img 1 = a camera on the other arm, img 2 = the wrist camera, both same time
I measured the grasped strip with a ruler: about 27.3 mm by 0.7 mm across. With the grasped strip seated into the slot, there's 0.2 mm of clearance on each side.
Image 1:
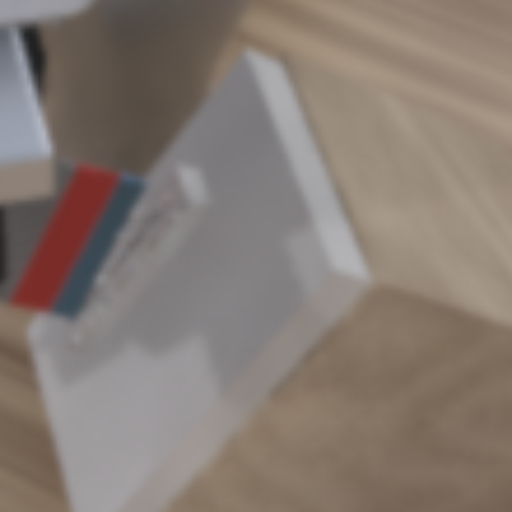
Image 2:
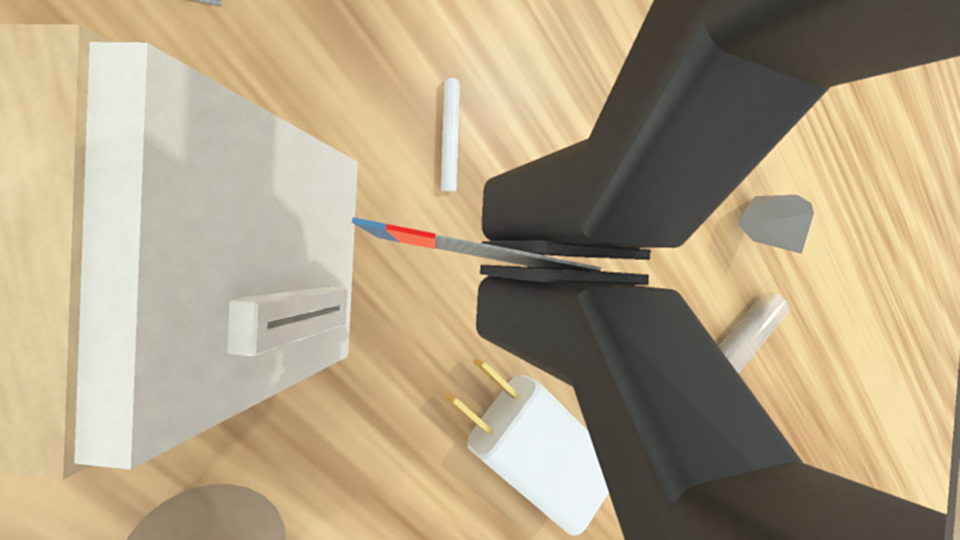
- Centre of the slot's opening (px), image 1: (120, 259)
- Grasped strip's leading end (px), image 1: (109, 252)
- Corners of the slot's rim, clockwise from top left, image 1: (169, 193), (171, 198), (73, 321), (71, 316)
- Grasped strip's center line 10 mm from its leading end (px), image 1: (41, 236)
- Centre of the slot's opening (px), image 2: (310, 315)
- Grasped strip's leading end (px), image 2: (367, 229)
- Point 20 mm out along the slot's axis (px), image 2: (424, 323)
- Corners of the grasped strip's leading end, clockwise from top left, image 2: (353, 217), (378, 234), (377, 238), (352, 223)
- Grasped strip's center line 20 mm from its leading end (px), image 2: (501, 255)
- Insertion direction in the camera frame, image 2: [-0.99, -0.06, 0.10]
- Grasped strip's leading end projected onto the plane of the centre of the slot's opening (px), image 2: (280, 225)
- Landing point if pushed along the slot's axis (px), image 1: (187, 276)
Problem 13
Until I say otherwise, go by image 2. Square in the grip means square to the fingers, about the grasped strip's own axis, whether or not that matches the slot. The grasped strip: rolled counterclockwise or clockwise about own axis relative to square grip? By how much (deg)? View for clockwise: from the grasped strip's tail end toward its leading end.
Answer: Clockwise, 2°
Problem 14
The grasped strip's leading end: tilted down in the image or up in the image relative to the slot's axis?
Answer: Up
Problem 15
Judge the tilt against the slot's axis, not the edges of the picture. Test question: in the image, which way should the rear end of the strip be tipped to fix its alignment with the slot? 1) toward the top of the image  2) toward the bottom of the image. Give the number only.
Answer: 1
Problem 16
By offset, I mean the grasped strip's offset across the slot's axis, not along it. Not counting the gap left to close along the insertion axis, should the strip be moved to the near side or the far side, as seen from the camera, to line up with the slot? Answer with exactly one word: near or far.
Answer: far
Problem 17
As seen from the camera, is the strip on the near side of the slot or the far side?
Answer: near
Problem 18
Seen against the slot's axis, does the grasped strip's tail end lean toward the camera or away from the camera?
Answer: Away
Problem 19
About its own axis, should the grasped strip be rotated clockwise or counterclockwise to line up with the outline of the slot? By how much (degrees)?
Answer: Counterclockwise, 3°
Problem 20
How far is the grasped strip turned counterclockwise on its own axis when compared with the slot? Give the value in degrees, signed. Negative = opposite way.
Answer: -3
